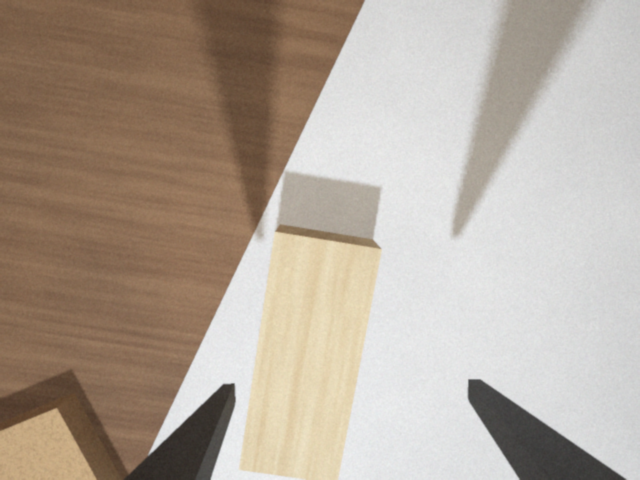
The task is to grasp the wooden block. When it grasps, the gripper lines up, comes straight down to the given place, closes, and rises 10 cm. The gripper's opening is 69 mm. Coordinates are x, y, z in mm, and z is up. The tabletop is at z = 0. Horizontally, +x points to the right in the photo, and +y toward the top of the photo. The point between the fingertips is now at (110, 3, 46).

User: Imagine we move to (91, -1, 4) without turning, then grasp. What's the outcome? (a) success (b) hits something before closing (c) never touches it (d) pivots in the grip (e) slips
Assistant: a

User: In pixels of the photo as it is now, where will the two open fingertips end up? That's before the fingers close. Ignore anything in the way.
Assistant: (206, 349) and (381, 346)
